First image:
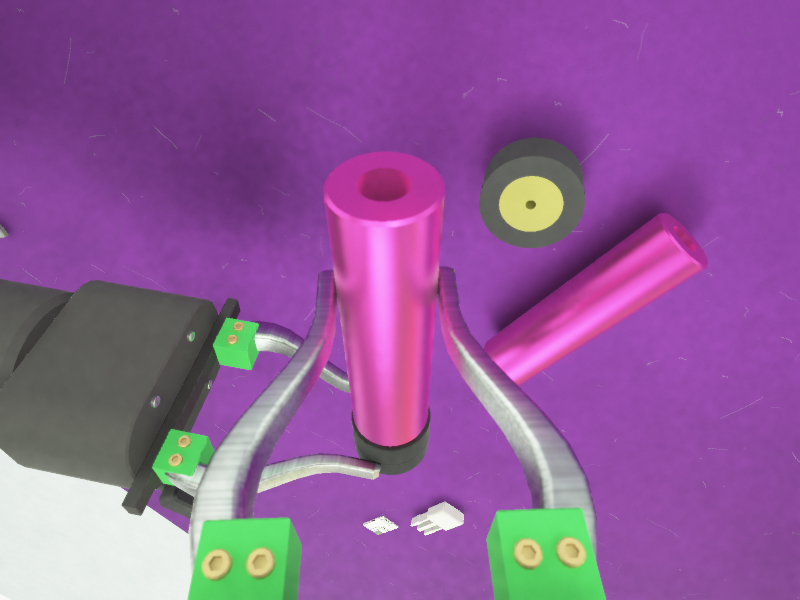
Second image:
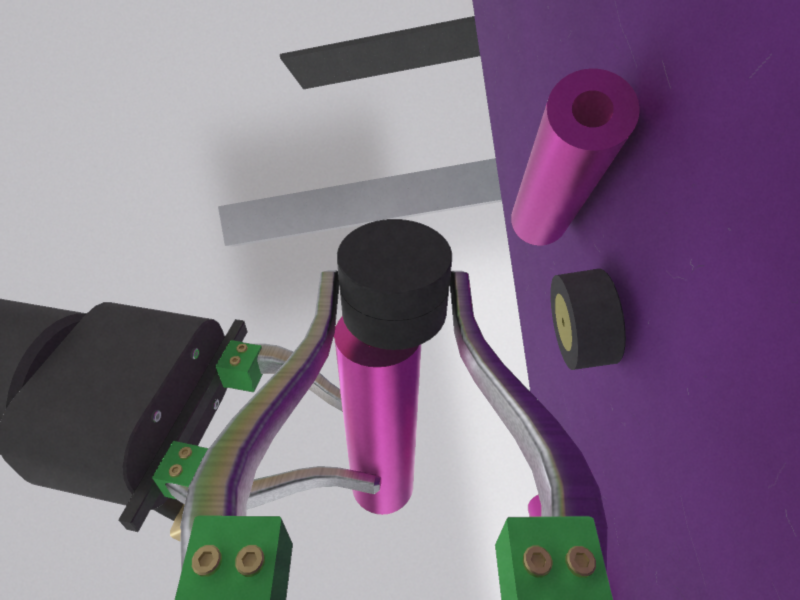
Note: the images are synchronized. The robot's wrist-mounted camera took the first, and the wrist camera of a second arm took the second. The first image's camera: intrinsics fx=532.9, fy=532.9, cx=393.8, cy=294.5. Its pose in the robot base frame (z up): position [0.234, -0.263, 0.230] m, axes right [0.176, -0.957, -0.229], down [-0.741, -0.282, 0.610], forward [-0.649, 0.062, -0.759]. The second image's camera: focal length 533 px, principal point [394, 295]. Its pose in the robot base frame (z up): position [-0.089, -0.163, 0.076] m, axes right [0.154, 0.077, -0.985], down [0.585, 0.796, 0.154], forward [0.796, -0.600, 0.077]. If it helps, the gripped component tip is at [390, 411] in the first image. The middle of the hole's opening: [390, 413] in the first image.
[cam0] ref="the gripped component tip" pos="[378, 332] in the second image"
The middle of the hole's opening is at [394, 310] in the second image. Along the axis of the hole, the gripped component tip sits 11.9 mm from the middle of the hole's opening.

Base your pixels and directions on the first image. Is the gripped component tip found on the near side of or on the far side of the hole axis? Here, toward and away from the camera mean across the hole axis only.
near side
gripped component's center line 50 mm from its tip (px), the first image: [388, 335]
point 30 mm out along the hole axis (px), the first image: [389, 374]
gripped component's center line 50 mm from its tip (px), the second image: [380, 414]
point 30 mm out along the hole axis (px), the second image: [394, 368]
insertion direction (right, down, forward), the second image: [0.00, -0.71, -0.70]
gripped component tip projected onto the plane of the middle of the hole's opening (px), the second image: [377, 307]
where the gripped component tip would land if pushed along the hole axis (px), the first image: [390, 425]
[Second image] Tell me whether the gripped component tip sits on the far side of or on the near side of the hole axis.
far side
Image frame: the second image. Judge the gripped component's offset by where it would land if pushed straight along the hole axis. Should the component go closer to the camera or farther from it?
Closer
